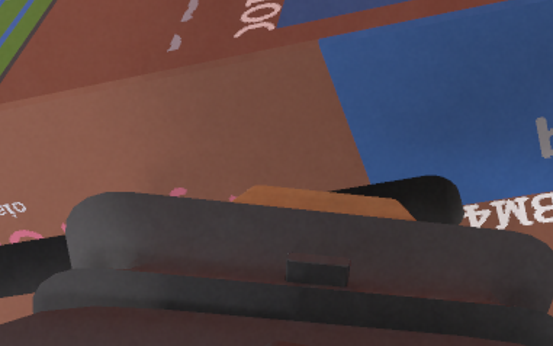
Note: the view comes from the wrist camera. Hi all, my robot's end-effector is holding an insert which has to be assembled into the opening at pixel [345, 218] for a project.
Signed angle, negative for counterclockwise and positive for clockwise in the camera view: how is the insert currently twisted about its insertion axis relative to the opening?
22°
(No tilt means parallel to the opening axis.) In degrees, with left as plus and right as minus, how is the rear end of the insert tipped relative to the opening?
-3°
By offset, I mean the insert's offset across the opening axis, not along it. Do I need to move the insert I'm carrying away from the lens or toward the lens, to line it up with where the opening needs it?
I need to move it away from the lens.
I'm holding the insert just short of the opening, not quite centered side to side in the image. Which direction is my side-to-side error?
Leftward.
